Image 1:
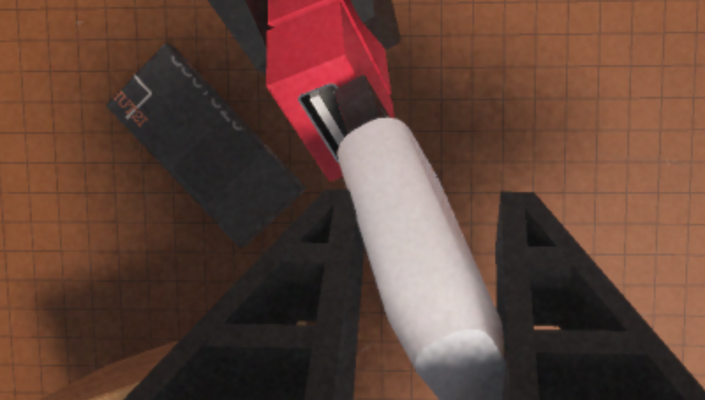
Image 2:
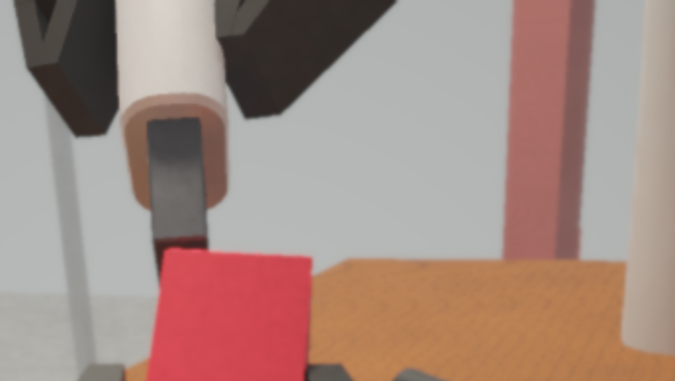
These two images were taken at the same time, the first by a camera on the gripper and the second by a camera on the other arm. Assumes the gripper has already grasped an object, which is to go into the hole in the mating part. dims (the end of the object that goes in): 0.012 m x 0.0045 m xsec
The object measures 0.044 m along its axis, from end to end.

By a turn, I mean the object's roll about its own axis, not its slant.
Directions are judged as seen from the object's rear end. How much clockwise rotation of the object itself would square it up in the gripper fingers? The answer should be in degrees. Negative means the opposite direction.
24

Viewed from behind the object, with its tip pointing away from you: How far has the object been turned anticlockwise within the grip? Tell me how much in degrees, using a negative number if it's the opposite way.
24

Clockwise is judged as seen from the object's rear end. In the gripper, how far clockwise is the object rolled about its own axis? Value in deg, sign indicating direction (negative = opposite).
-24
